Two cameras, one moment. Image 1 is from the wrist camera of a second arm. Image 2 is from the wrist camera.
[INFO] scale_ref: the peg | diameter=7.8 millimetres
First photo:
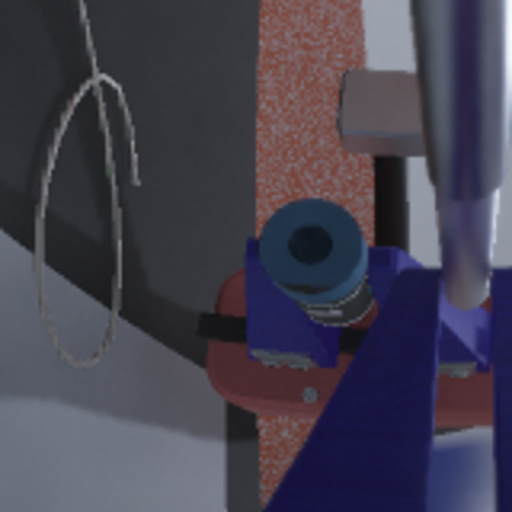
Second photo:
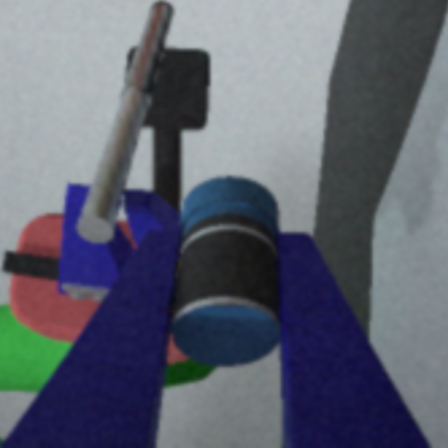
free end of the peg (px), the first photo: [465, 289]
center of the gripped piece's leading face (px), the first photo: [310, 244]
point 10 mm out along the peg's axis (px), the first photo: [465, 302]
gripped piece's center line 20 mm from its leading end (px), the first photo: [326, 272]
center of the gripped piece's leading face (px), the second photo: [230, 211]
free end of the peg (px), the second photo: [95, 230]
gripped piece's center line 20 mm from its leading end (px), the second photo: [227, 277]
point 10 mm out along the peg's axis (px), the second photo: [85, 260]
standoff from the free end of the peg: 0.2 mm
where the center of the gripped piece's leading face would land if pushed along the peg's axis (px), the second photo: [230, 211]
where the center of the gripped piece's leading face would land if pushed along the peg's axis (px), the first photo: [310, 244]
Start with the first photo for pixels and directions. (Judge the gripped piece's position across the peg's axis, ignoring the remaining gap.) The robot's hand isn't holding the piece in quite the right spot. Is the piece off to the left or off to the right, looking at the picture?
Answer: It's off to the left.
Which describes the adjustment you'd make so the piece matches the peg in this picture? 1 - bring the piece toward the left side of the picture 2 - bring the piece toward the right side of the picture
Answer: 2
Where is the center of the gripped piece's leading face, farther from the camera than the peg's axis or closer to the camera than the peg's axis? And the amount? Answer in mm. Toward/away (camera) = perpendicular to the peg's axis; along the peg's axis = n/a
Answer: 16.8 mm farther
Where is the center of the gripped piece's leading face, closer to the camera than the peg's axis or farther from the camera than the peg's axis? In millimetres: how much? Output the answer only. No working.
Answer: 16.8 mm farther
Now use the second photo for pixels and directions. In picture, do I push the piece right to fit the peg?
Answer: No
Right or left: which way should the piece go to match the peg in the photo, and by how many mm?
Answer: Left, 26.7 mm
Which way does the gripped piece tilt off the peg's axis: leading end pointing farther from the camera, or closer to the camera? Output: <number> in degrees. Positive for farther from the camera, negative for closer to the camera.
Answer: 0.0
